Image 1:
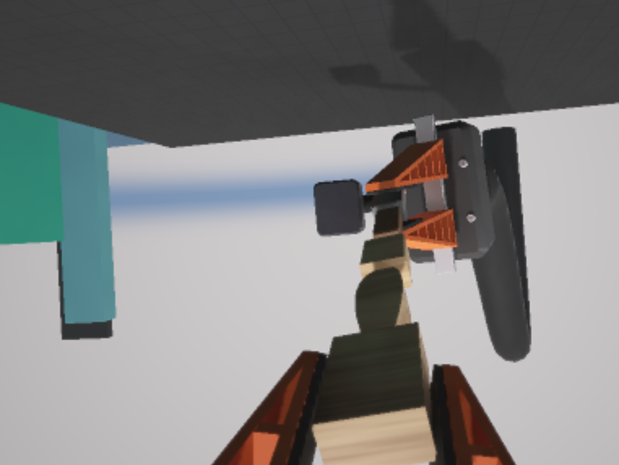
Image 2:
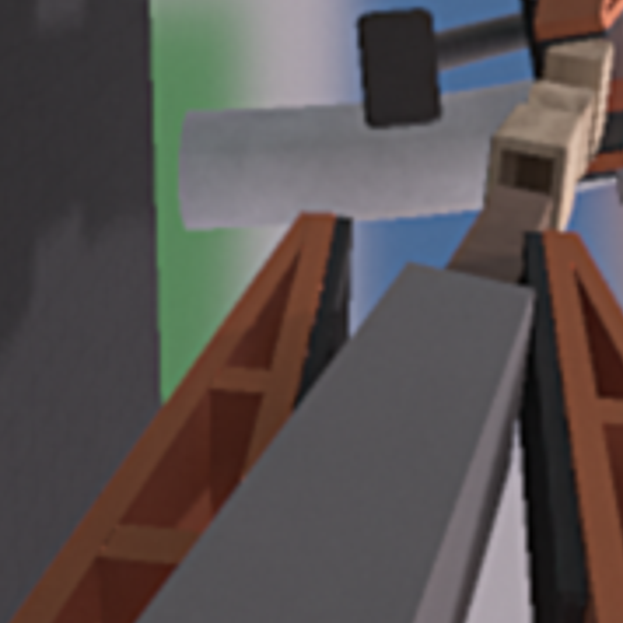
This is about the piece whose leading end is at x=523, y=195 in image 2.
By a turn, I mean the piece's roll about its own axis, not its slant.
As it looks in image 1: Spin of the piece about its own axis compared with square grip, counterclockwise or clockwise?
Counterclockwise
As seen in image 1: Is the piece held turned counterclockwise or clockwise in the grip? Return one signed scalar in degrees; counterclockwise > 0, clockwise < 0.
18
